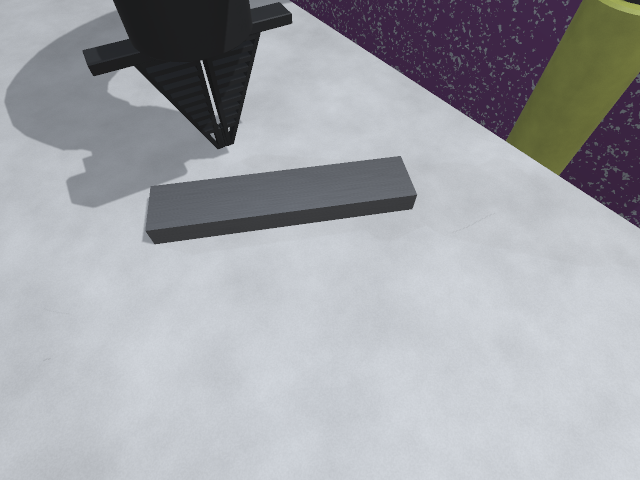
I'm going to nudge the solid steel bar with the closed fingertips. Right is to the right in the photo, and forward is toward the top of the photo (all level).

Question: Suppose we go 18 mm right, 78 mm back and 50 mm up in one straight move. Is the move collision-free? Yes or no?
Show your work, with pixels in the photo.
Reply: Path of the gripper's tip: (224, 144) to (216, 176)
Height above the table: 10 mm to 59 mm
Nothing is in the way.
Answer: Yes
